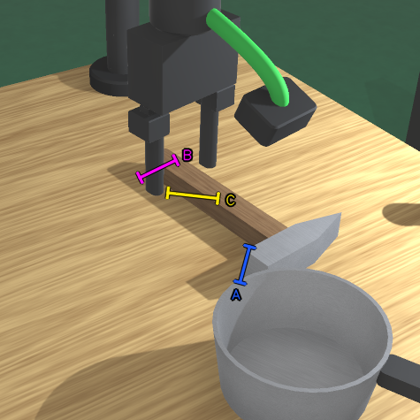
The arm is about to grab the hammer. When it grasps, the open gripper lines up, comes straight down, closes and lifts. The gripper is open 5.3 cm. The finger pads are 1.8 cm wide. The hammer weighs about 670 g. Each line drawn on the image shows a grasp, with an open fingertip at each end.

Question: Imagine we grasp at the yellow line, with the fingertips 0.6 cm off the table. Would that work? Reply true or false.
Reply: false
